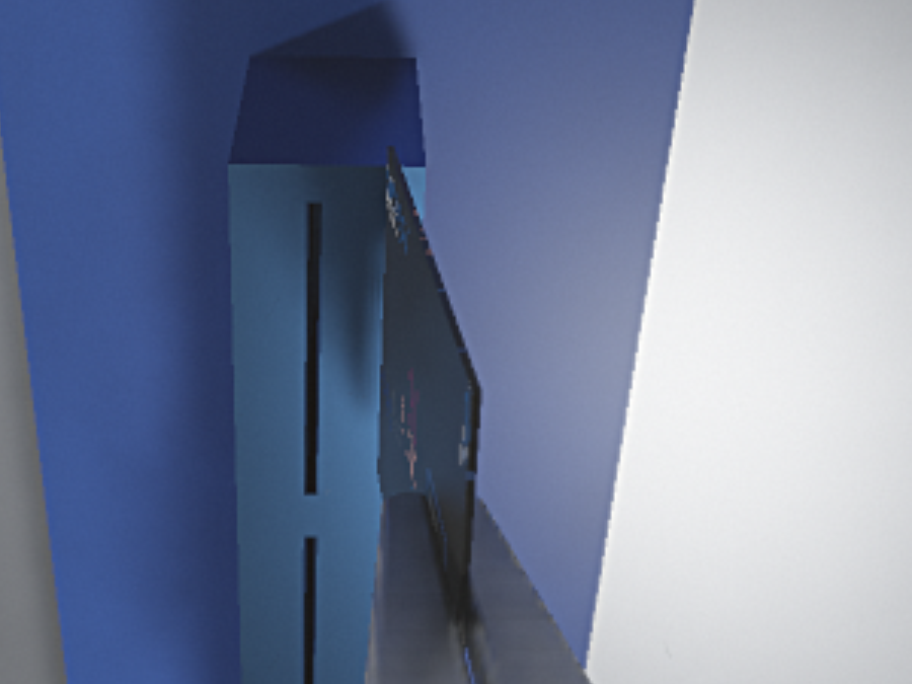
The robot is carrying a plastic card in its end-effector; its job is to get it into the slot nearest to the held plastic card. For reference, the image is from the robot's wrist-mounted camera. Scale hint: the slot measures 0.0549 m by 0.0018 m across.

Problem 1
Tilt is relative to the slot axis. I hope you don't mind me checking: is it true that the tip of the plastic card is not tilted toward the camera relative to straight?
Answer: Yes
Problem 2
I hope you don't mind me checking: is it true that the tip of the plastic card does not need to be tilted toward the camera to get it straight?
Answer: No
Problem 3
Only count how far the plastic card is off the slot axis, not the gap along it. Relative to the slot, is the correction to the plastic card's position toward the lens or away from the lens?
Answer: Away from the lens
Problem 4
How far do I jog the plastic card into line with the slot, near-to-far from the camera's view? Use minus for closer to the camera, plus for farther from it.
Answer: +10.3 mm
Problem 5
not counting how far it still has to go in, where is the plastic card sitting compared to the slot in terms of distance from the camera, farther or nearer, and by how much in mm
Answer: nearer, 10.3 mm
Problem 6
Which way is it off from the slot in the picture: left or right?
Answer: Right
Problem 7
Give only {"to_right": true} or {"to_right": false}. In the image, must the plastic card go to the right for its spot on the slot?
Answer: {"to_right": false}
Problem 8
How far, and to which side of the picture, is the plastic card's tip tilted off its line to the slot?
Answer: 4° to the left
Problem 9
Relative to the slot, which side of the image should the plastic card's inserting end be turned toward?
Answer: Right
